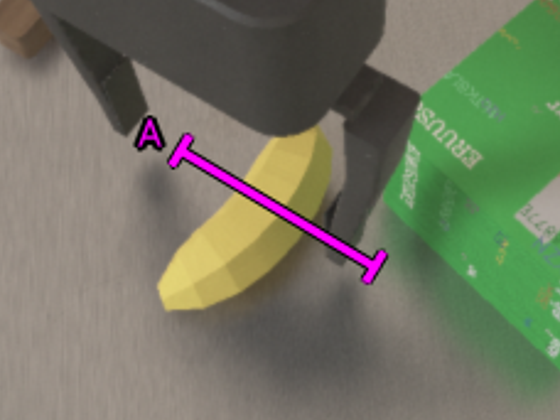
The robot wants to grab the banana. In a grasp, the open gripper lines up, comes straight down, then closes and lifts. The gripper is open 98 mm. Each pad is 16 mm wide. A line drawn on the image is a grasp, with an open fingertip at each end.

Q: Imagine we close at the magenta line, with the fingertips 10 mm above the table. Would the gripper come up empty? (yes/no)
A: no
